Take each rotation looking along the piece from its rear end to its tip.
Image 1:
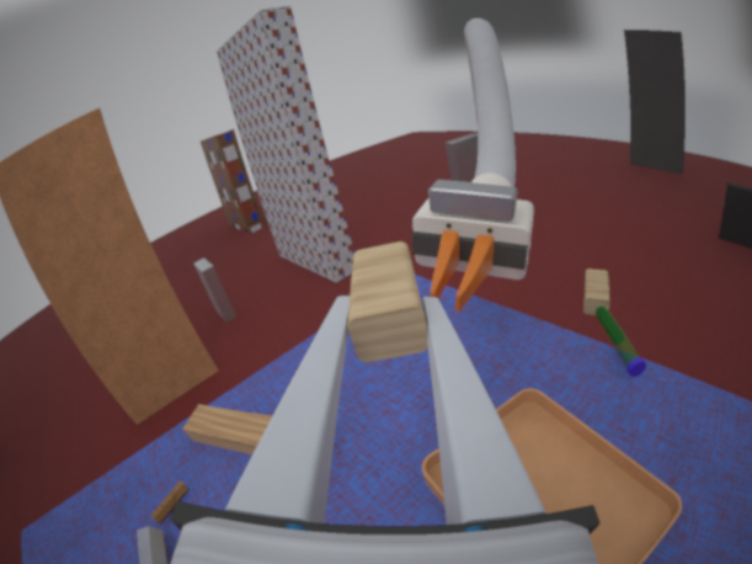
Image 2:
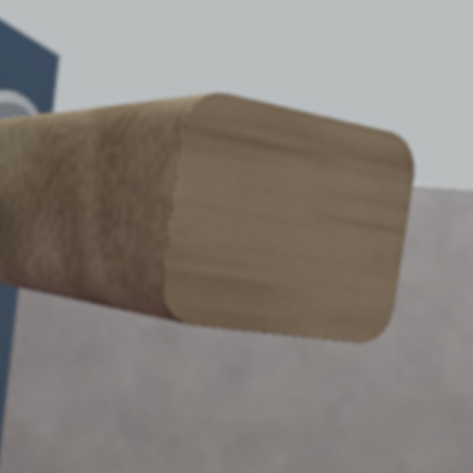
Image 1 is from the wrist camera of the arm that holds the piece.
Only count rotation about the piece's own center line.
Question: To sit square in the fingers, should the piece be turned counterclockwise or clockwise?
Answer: Clockwise
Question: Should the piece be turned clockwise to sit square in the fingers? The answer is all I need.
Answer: Yes
